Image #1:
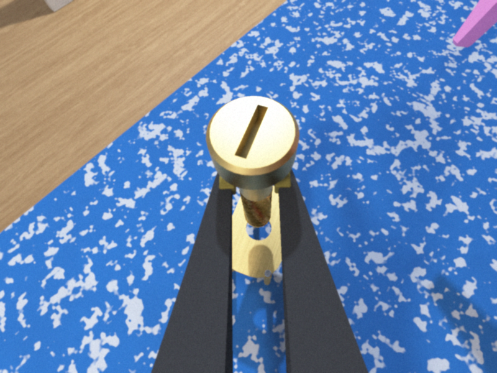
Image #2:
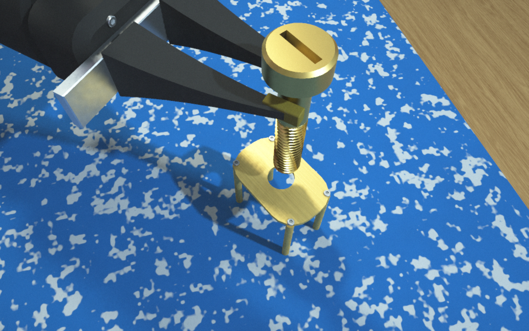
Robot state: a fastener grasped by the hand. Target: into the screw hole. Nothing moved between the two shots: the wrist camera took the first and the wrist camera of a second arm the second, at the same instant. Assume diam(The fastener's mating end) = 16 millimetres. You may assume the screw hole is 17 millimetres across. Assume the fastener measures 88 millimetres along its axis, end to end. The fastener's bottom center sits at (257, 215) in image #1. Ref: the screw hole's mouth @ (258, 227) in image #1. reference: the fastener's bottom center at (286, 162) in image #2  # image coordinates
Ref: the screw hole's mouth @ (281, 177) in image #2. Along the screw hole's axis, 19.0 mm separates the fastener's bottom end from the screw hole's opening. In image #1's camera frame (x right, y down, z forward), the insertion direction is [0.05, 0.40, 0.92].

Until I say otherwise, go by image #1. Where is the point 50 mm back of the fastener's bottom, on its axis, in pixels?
(255, 180)
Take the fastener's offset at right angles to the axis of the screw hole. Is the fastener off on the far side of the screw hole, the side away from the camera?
Yes
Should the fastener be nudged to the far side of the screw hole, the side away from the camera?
No
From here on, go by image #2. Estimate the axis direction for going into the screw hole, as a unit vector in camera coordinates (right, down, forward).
[-0.01, 0.51, 0.86]
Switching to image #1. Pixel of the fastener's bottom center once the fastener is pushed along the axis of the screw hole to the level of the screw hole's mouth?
(258, 224)
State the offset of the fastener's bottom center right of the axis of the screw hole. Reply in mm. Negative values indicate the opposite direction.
0.0
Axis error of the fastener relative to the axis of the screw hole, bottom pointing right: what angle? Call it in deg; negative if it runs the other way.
0
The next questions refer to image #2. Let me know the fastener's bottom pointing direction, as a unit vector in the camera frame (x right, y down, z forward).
[-0.01, 0.51, 0.86]
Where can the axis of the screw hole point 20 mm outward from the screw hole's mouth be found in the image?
(282, 160)
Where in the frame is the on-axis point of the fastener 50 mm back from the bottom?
(293, 108)
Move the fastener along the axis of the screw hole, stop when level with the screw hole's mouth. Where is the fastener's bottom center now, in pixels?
(284, 178)
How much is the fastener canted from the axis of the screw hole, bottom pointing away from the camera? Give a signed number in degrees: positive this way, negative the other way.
0
